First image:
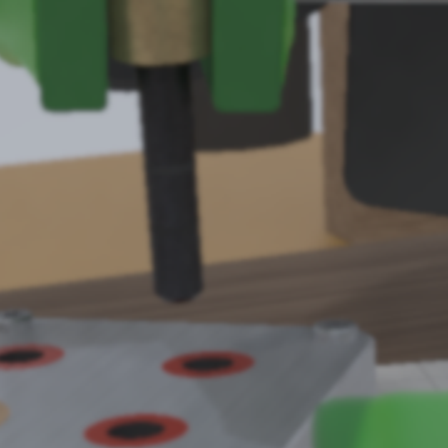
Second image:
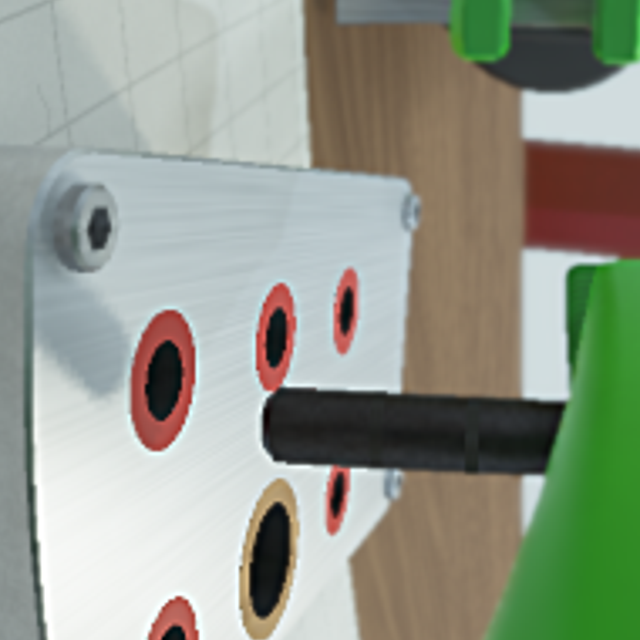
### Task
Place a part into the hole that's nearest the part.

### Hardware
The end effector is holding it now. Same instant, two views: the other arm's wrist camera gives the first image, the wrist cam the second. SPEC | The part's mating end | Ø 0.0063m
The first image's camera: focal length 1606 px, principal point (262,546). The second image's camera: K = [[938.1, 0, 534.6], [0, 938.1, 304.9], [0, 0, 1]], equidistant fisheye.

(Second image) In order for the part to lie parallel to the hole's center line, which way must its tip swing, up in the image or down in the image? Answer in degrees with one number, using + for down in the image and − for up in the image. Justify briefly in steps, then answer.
Tip at (267,424)
20 mm back along its center line: (510,436)
If it were straight, that would be at (508,454)
The difference has a component of 18.3 px up in the image
At about 12.56 px/mm, that's 18.3 / 12.56 = 1.5 mm
Its back end leans asin(1.5 / 20) = 4° that way, so its tip points down in the image
So: -4
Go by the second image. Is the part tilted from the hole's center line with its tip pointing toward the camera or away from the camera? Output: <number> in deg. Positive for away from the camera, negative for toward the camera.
-6
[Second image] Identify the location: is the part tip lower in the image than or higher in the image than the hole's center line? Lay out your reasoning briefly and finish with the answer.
Tip at (267,424), hole at (164,380)
Gap along the axis ≈ 9.0 mm
Pushed straight in, it lands at (171,409)
Its miss has a component of 27.7 px down in the image
Scale that way ≈ 11.87 px/mm
Offset = 27.7 / 11.87 = 2.3 mm
So: Lower
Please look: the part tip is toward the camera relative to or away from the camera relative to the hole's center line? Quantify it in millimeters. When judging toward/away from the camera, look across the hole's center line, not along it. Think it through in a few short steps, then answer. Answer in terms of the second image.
The second image: tip at (267,424), hole at (164,380)
The first image: tip at (179,296), hole at (208,364)
Let g be the gap along the axis, d the offset away from the second image's camera, and s the offset downward in the second image
s ≈ 2.3 mm
In the second image it looks 8.9 mm out along the axis: 0.89 g + 0.46 d - 0.01 s = 8.9
In the first image it looks 8.6 mm out along the axis: 0.96 g - 0.23 d + 0.16 s = 8.6
Solving: g = 9.0 mm, d = 1.9 mm
So: Away, 1.9 mm
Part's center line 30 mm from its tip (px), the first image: (161,51)
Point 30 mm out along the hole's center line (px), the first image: (193,122)
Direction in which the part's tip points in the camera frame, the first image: [0.04, 0.86, 0.51]
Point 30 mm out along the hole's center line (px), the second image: (521,425)
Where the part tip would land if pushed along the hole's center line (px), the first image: (183,366)
